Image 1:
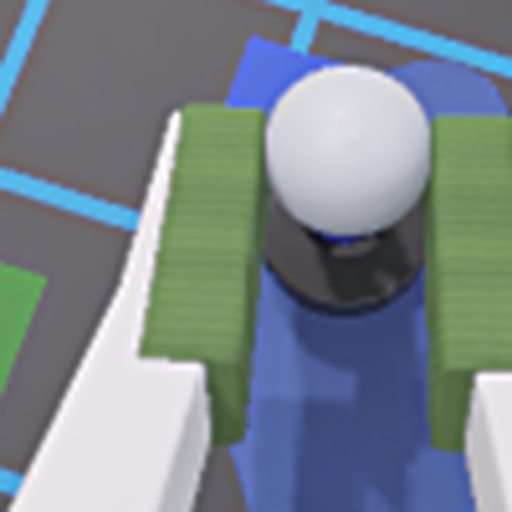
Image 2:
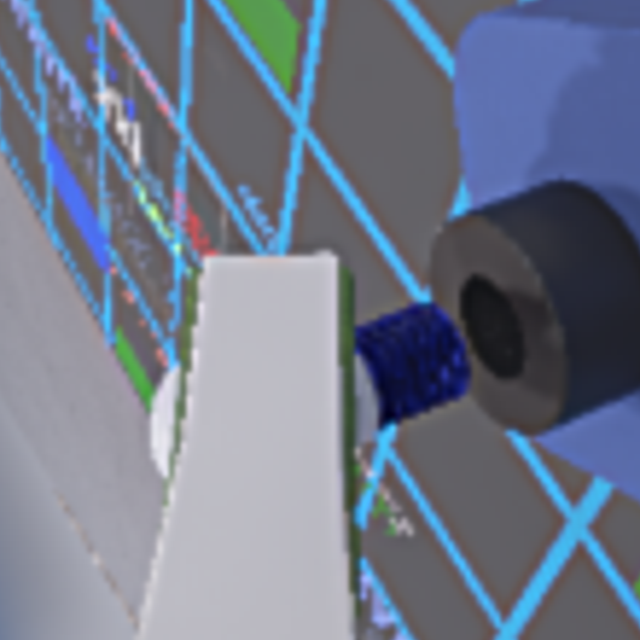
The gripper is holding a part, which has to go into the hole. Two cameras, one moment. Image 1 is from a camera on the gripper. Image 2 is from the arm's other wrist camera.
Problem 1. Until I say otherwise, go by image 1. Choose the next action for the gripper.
It's lined up and straight, so push it straight in.
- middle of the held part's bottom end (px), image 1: (345, 202)
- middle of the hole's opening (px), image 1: (345, 212)
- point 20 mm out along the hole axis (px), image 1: (346, 175)
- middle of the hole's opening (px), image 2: (491, 328)
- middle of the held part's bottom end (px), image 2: (442, 349)
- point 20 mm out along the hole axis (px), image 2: (337, 391)
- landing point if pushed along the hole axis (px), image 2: (491, 329)
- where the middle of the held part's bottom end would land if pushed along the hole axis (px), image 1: (345, 213)
